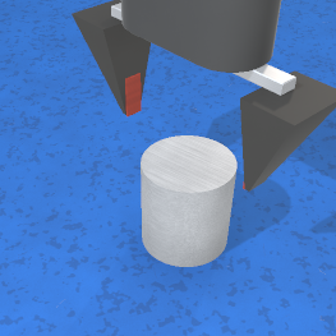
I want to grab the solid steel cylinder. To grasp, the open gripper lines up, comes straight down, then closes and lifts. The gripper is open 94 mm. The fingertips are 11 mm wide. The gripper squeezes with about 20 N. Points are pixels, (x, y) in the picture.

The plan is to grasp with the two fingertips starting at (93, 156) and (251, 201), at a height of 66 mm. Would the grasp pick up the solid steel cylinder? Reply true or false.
false
